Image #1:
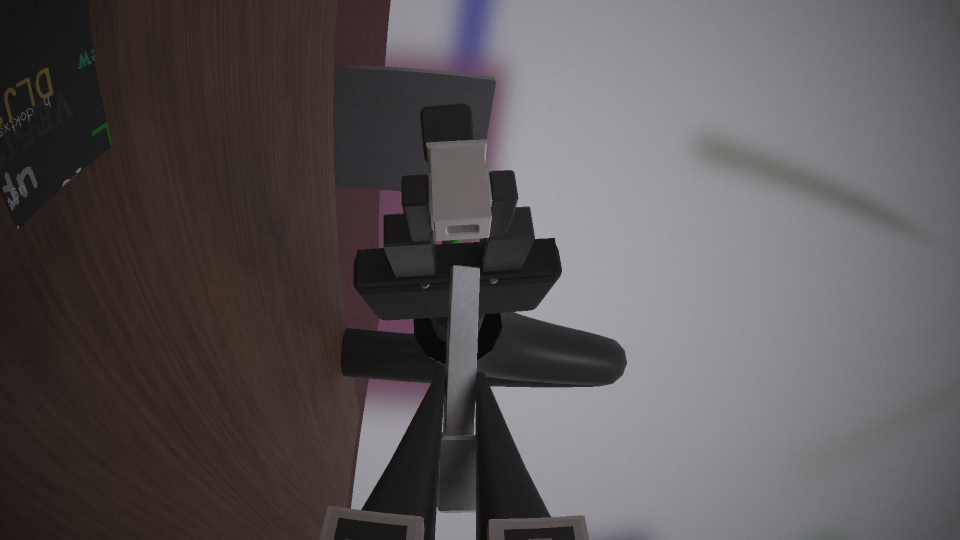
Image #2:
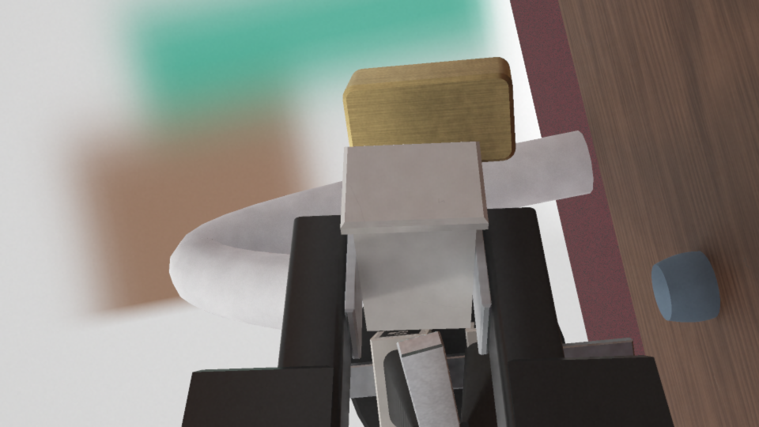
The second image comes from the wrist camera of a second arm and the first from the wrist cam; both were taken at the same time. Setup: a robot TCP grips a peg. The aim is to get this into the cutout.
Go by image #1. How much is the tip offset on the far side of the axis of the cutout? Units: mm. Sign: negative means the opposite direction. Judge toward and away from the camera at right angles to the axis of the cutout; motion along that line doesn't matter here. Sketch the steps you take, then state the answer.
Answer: Image #1: tip at [465, 267], cutout at [462, 230]
Image #2: tip at [419, 342], cutout at [417, 298]
Let g be the gap along the axis, d the offset away from image #1's camera, and s the offset to the right in image #1
s ≈ -0.2 mm
In image #1 it looks 11.7 mm out along the axis: 0.86 g + 0.51 d = 11.7
In image #2 it looks 8.4 mm out along the axis: 0.54 g + 0.84 d - 0.05 s = 8.4
Solving: g = 12.4 mm, d = 2.0 mm
Answer: 2.0
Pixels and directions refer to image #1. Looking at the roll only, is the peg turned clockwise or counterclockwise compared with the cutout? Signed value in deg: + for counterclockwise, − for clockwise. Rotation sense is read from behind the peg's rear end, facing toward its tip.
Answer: -12
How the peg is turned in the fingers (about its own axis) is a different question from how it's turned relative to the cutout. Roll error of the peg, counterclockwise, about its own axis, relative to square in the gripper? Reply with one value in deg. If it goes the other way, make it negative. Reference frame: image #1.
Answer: -12
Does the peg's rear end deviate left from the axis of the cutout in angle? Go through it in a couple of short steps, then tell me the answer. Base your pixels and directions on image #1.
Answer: Tip at [465, 267]
50 mm back along its center line: [458, 432]
If it were straight, that would be at [480, 432]
The difference has a component of 22.0 px left
At about 3.55 px/mm, that's 22.0 / 3.55 = 6.2 mm
Its rear end leans asin(6.2 / 50) = 7° that way, so its tip points right
Answer: yes
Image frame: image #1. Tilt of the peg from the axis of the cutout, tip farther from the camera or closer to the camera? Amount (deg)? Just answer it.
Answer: 6° closer
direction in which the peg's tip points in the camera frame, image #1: [0.03, -0.95, 0.31]
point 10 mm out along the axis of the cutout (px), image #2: [418, 327]
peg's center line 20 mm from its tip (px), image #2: [433, 399]
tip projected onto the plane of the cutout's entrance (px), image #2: [418, 308]
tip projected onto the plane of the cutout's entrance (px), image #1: [462, 233]
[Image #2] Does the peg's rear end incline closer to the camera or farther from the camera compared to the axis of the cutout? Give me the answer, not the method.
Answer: closer
